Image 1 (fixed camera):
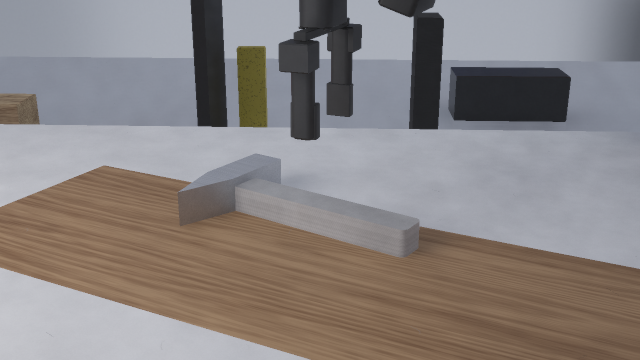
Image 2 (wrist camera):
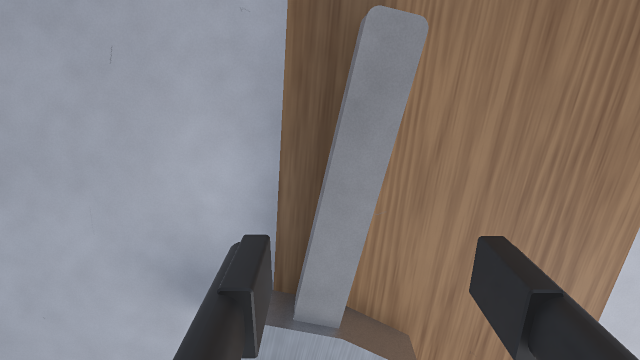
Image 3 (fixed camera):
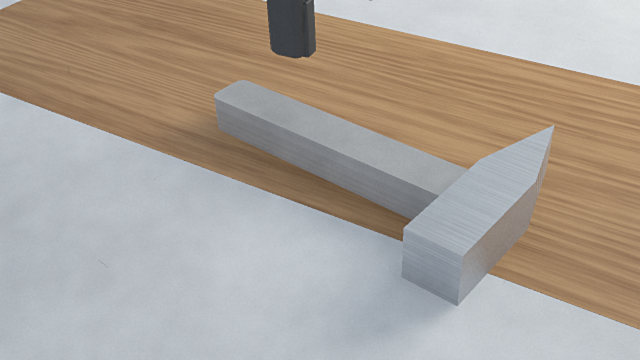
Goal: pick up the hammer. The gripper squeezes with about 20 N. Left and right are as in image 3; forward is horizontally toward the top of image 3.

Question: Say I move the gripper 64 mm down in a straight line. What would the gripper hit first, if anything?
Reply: Nothing
